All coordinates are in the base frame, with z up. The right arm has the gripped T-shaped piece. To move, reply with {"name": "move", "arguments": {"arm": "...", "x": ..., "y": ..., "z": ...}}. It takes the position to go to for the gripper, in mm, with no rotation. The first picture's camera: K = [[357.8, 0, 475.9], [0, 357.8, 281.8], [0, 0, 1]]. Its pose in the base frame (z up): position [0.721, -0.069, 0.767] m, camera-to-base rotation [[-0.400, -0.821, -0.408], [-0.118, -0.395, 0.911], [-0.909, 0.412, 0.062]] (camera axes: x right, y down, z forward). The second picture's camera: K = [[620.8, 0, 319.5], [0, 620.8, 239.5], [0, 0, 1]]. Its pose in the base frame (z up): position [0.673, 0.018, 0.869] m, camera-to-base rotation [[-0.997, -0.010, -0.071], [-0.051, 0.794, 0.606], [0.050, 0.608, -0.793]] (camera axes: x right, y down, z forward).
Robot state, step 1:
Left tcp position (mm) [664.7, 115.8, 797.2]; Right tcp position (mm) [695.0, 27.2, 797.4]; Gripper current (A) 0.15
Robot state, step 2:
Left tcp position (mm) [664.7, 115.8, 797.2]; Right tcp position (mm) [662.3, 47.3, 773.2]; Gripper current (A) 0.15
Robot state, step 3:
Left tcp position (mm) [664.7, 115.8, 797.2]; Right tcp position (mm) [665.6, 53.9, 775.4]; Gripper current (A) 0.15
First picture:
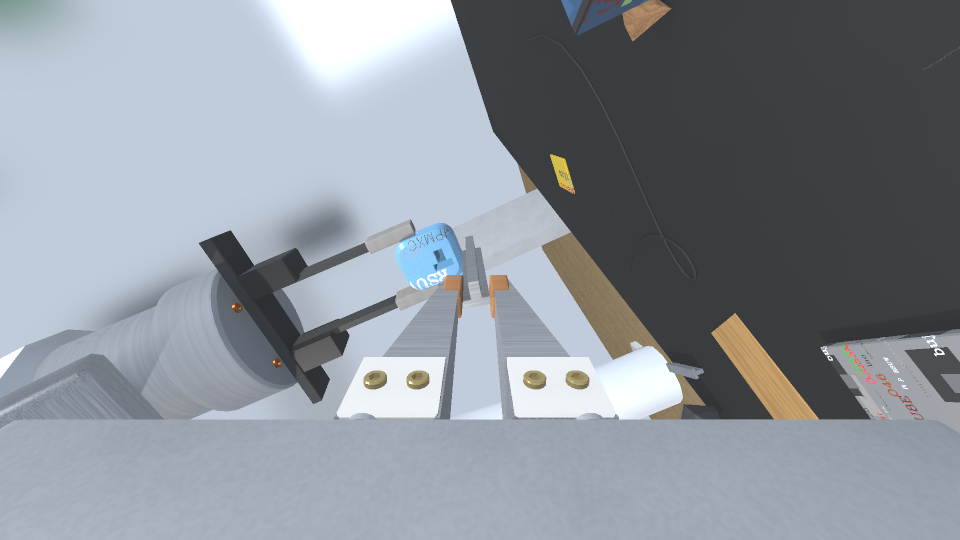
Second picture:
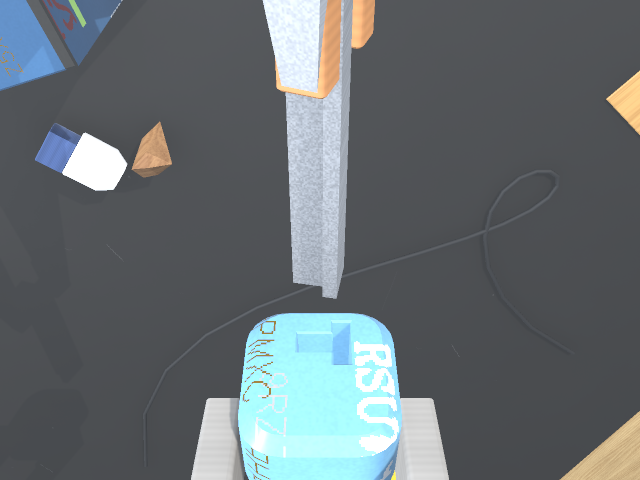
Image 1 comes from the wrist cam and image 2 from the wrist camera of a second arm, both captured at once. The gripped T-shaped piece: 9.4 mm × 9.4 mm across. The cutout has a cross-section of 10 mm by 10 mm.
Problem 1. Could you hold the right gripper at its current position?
{"name": "move", "arguments": {"arm": "right", "x": 665.6, "y": 53.9, "z": 775.4}}

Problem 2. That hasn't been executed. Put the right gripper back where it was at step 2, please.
{"name": "move", "arguments": {"arm": "right", "x": 662.3, "y": 47.3, "z": 773.2}}
